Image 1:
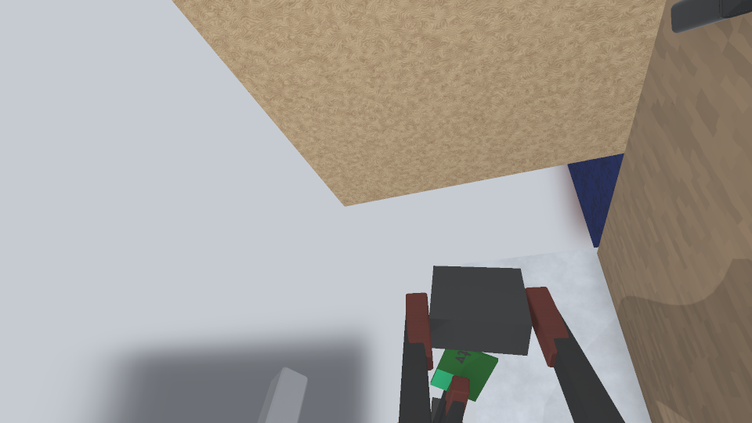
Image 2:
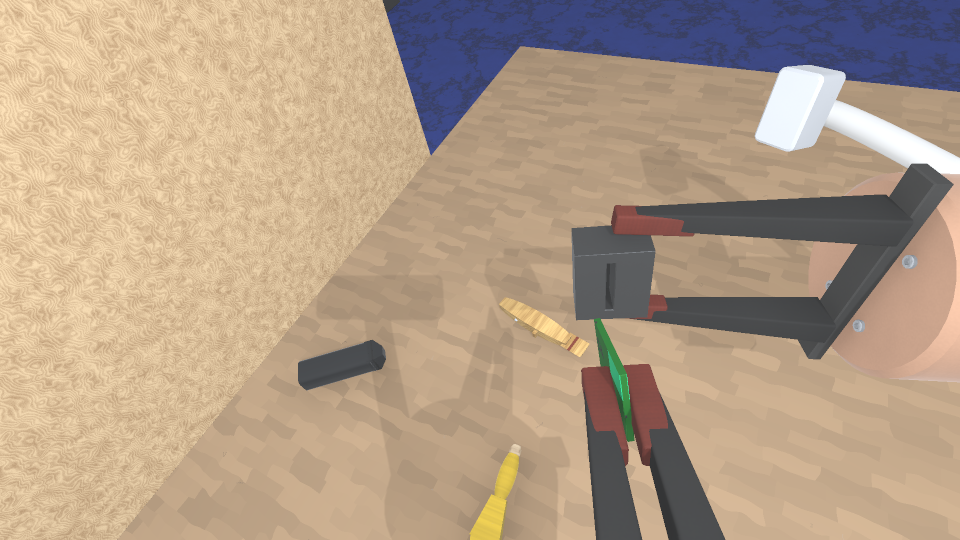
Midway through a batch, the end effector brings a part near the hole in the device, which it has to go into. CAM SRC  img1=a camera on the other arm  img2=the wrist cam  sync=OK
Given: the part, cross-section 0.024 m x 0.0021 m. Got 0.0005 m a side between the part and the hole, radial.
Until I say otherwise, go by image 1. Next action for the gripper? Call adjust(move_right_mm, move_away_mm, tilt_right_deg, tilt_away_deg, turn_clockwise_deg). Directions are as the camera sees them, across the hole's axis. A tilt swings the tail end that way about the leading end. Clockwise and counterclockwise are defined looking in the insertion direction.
adjust(0.4, -6.8, 18, 8, 5)
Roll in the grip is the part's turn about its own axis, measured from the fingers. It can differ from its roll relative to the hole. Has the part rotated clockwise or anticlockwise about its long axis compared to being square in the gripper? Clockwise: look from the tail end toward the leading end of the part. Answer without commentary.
Anticlockwise
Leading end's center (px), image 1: (473, 350)
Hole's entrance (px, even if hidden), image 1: (475, 320)
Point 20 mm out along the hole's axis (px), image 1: (474, 350)
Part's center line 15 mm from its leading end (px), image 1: (463, 370)
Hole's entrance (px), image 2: (610, 288)
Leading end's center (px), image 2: (600, 348)
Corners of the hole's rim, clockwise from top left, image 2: (607, 264), (615, 263), (613, 309), (605, 310)
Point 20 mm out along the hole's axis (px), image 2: (617, 326)
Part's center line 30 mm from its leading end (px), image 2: (625, 404)
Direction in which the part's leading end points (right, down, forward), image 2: [0.01, -0.39, 0.92]
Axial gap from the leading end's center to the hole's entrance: 2.95 cm
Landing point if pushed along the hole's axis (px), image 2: (592, 288)
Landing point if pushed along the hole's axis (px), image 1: (474, 307)
